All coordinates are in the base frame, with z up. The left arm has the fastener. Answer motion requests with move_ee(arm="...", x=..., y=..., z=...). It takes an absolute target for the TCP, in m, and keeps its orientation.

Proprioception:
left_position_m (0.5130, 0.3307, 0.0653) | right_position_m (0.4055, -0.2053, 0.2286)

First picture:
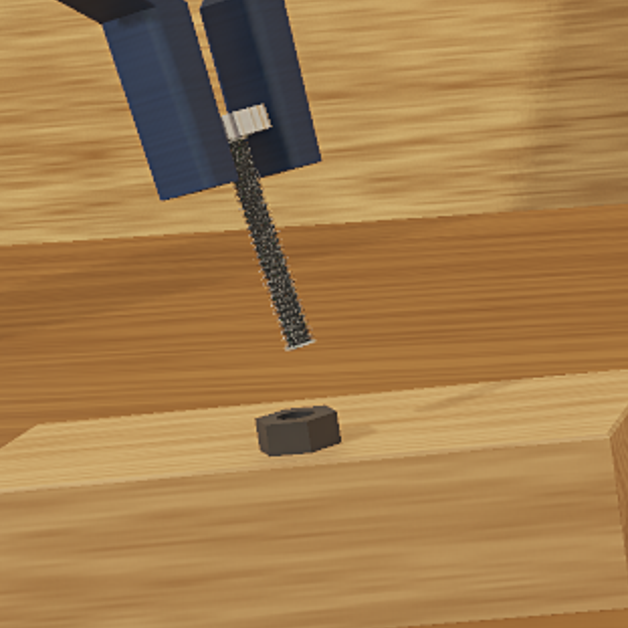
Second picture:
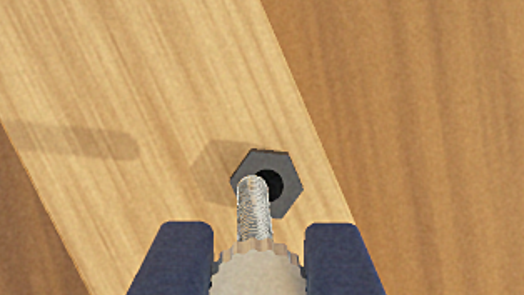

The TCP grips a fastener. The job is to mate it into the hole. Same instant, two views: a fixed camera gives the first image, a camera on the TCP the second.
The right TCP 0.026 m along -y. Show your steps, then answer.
Now at (0.4055, -0.2053, 0.2286)
Move by (0.0000, -0.0260, 0.0000)
x: 0.4055 + 0.0000 = 0.4055
y: -0.2053 - 0.0260 = -0.2313
z: 0.2286 + 0.0000 = 0.2286
So: move_ee(arm="right", x=0.4055, y=-0.2313, z=0.2286)
